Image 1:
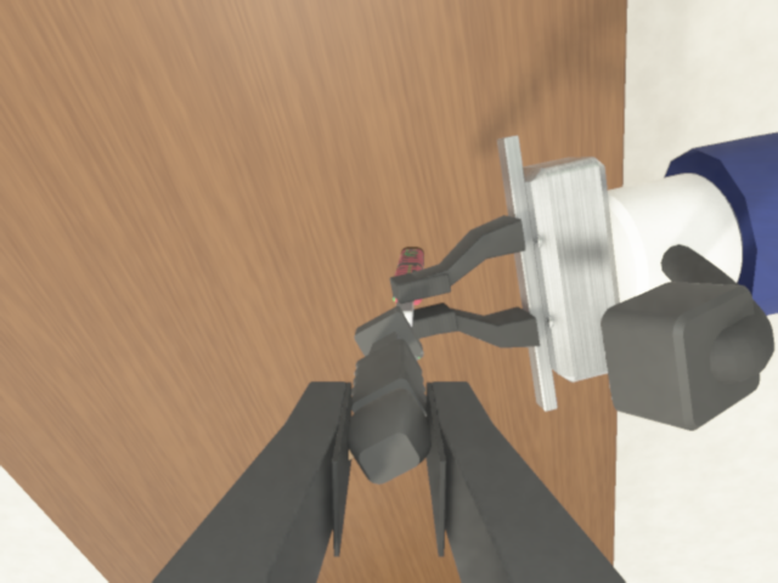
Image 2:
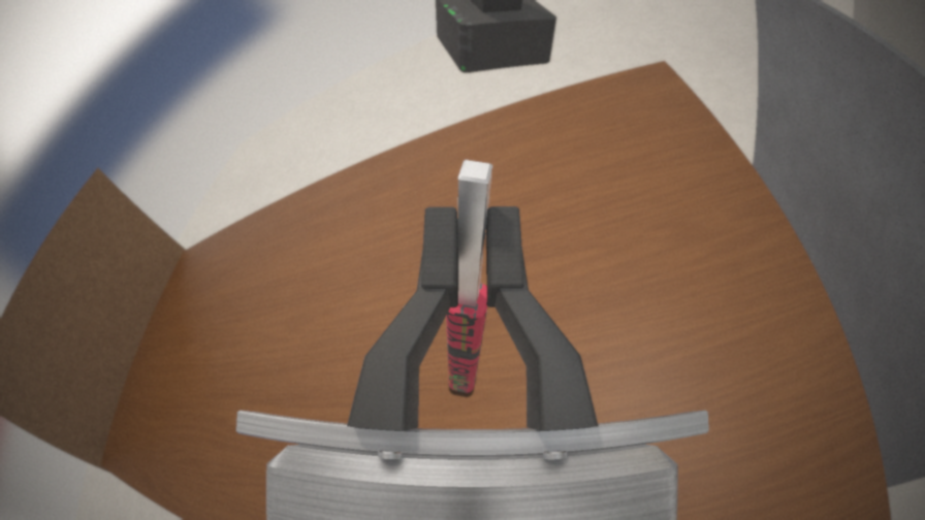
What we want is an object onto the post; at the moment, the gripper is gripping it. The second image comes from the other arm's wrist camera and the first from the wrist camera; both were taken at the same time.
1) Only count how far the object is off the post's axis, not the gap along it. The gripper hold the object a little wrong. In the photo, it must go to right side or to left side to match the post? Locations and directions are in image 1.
Right side

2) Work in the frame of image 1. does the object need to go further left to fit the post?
no

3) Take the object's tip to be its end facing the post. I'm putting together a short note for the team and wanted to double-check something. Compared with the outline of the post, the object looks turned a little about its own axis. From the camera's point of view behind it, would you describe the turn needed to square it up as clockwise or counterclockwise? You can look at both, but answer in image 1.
Clockwise

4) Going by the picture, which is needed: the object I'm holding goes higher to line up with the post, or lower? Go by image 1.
lower

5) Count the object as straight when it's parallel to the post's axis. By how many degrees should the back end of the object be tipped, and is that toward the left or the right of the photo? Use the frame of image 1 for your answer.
3°, toward the left.

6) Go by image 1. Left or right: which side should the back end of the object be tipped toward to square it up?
Left

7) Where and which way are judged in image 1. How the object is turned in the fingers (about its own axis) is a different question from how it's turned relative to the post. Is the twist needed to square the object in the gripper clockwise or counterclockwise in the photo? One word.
clockwise
